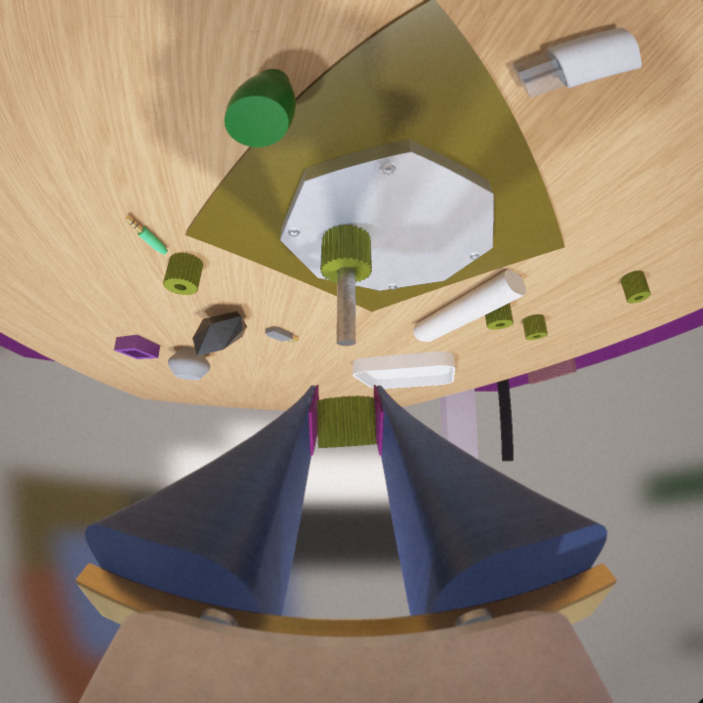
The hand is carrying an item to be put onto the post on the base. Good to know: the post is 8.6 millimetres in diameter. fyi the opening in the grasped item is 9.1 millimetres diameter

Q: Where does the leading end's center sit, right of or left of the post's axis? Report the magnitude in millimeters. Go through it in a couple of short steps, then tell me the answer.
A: Leading end at (344, 400), post at (346, 343)
Gap along the axis ≈ 24.6 mm
Pushed straight on, it lands at (345, 345)
Its miss has a component of 1.2 px left
Scale that way ≈ 2.29 px/mm
Offset = 1.2 / 2.29 = 0.5 mm
Final answer: Left, 0.5 mm
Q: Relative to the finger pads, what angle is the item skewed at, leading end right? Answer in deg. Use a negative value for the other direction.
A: -4
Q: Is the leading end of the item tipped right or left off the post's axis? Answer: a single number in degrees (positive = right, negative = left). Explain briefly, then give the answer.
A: Leading end at (344, 400)
10 mm back along its center line: (346, 424)
If it were straight, that would be at (344, 424)
The difference has a component of 1.6 px right
At about 2.39 px/mm, that's 1.6 / 2.39 = 0.7 mm
Its rear end leans asin(0.7 / 10) = 4° that way, so its leading end points left
Final answer: -4
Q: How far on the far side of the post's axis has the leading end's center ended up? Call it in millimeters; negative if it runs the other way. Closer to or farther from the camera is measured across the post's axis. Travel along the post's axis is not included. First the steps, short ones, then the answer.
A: Leading end at (344, 400), post at (346, 343)
Gap along the axis ≈ 24.6 mm
Pushed straight on, it lands at (345, 345)
Its miss has a component of 1.9 px away from the camera
Scale that way ≈ 0.69 px/mm
Offset = 1.9 / 0.69 = 2.8 mm
Final answer: 2.8
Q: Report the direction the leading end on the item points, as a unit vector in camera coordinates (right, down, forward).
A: [-0.07, -0.95, 0.30]
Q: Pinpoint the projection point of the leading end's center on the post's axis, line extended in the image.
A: (346, 399)
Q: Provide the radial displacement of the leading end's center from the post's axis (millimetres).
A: 2.8 mm
